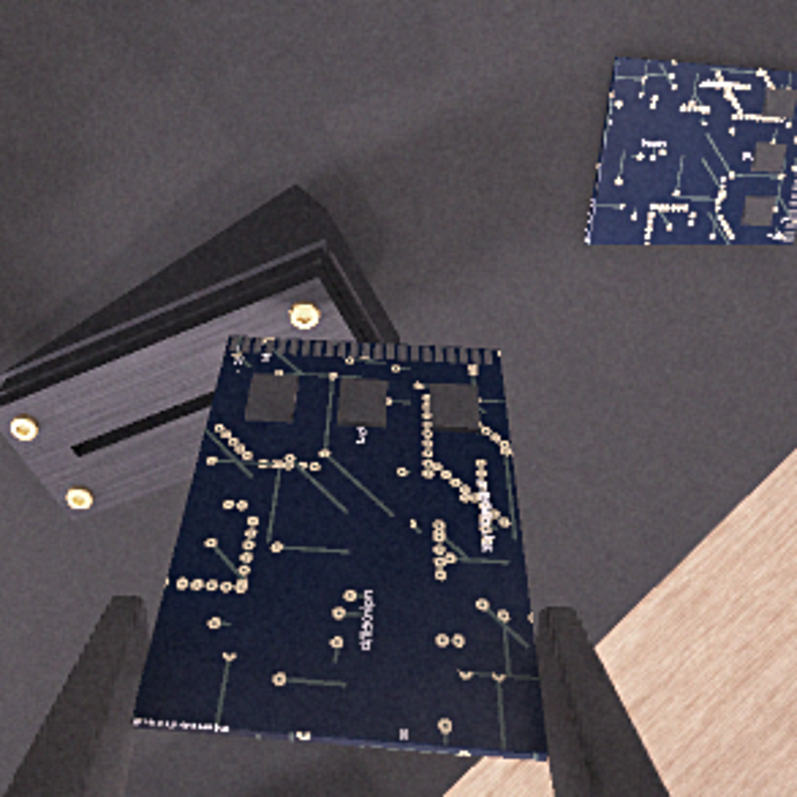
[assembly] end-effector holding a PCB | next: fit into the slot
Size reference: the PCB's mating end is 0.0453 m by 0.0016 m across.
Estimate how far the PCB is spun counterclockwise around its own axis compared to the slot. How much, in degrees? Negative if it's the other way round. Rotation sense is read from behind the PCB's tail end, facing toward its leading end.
-27

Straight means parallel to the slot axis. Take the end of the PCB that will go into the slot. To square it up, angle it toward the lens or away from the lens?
Away from the lens

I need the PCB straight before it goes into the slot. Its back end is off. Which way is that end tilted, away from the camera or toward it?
Away from the camera.

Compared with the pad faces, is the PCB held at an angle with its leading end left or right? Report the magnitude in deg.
3° right

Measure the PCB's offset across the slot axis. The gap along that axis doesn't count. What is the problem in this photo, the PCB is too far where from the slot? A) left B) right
B

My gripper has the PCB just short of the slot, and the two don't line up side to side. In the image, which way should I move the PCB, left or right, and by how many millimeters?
Left, 31 mm

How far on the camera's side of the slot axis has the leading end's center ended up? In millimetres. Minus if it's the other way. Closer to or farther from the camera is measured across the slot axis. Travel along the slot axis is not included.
+28

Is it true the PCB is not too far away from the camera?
Yes
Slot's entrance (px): (176, 412)
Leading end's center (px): (362, 345)
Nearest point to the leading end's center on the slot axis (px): (167, 445)
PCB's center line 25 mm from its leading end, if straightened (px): (360, 450)
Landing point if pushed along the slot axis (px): (363, 315)
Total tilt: 5°
